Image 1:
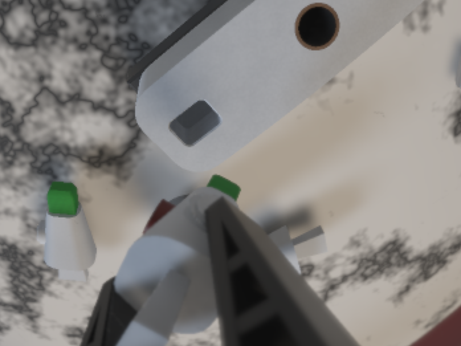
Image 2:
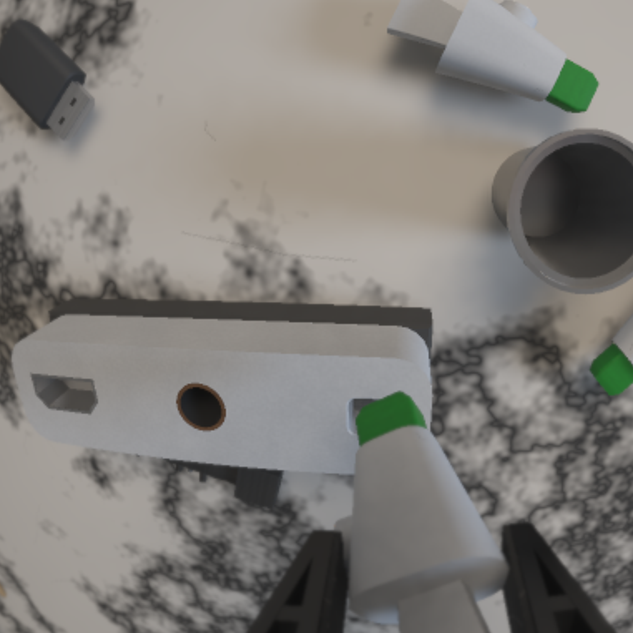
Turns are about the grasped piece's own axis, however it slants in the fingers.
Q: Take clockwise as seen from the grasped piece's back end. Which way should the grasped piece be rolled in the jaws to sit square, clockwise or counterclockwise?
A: clockwise

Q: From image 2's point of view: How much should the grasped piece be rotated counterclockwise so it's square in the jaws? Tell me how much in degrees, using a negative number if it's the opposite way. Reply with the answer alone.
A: -21

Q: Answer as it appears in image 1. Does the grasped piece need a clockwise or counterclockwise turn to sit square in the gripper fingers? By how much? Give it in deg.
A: clockwise, 21 deg
